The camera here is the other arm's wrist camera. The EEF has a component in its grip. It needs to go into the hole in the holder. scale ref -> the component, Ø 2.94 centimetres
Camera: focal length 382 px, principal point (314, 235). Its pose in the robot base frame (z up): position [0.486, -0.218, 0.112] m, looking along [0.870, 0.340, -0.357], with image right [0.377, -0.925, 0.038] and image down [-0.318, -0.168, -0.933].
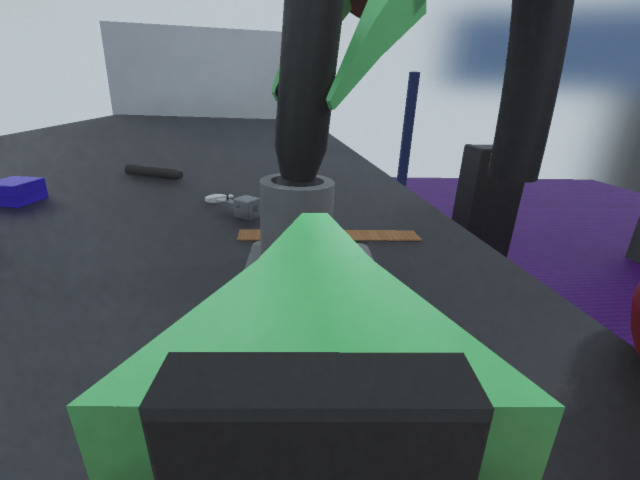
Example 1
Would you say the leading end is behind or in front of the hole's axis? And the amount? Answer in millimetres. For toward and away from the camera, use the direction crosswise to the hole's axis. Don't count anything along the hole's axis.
Hard to tell from this view: probably between 4 mm in front and 7 mm behind. A closer look or another angle would help.

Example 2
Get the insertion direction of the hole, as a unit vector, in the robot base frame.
[0.00, 0.00, -1.00]

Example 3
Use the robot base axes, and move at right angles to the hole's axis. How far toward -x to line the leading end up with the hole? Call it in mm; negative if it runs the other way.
0

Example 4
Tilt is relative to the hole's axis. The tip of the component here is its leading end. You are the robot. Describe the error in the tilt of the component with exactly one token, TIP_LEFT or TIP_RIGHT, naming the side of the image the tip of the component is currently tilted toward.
TIP_LEFT

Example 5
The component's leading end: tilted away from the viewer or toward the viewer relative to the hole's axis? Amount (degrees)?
Away, 3°

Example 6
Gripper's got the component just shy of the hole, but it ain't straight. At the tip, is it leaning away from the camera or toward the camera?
Away

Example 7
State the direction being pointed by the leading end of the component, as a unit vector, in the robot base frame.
[0.01, 0.08, -1.00]
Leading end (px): (297, 177)
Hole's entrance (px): (297, 180)
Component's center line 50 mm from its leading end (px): (306, 85)
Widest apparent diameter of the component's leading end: 34 px
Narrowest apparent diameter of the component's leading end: 9 px
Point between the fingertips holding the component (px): (301, 100)
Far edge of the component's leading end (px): (297, 173)
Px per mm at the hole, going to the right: 1.7
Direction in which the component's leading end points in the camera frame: [-0.11, 0.91, 0.40]
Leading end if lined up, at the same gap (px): (297, 177)
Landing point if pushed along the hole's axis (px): (297, 180)
